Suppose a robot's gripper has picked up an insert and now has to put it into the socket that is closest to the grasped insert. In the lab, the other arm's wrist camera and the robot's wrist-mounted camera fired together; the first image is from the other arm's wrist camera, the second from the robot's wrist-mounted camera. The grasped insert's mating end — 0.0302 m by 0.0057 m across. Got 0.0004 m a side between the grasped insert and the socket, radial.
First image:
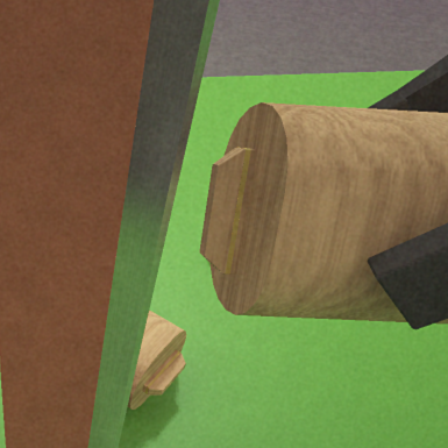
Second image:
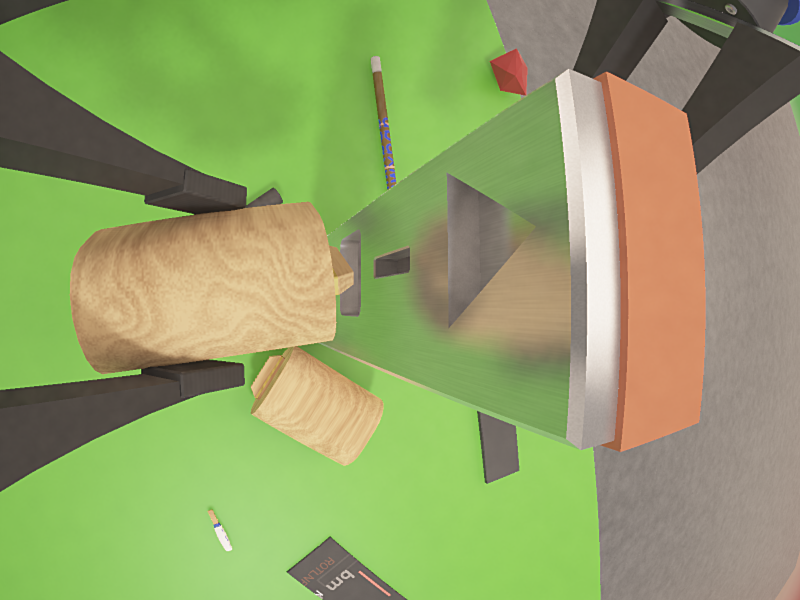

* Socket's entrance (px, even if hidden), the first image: (160, 184)
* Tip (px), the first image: (208, 210)
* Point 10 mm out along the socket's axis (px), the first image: (203, 187)
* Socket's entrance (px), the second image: (389, 264)
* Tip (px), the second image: (344, 264)
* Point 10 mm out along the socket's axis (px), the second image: (357, 263)
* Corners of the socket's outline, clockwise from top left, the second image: (373, 258), (409, 247), (409, 270), (373, 277)
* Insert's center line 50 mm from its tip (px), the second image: (181, 286)
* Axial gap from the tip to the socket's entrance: 12.5 mm
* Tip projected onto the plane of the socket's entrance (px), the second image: (382, 265)
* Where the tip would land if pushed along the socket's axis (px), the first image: (156, 206)
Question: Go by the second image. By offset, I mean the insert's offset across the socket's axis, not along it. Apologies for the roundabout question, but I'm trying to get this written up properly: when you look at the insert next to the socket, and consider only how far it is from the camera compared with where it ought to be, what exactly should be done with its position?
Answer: Move it closer to the camera
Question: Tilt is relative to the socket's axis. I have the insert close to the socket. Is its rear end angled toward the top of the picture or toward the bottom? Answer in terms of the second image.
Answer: Bottom
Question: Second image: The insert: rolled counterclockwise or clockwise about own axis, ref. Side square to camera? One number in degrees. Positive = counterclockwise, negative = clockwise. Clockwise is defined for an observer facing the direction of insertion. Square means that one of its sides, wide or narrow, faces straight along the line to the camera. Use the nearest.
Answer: -21.9
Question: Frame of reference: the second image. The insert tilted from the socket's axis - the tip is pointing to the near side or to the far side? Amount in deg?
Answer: Near side, 1.7°
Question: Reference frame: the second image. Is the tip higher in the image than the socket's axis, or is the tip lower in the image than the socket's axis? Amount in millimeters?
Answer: Lower, 0.6 mm
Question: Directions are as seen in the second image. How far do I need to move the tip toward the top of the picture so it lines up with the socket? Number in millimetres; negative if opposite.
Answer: 0.6
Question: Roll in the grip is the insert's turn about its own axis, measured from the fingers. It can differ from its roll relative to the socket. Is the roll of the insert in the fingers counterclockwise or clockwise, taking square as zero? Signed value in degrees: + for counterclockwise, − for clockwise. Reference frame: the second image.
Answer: -25.9
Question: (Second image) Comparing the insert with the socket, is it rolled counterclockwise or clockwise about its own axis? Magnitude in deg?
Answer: Clockwise, 25.8°
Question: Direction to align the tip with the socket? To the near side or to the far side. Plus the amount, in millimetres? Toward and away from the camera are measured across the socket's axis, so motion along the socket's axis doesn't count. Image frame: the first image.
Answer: Near side, 3.3 mm
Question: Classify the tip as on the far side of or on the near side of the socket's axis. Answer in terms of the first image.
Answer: Far side
